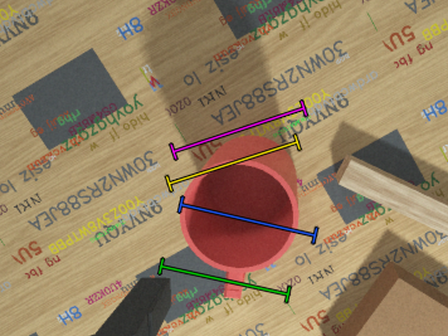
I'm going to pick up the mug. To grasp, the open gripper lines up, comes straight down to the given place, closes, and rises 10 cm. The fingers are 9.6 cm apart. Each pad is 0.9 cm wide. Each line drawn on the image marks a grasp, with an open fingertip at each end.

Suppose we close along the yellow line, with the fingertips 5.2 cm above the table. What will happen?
It slips out as the fingers close.
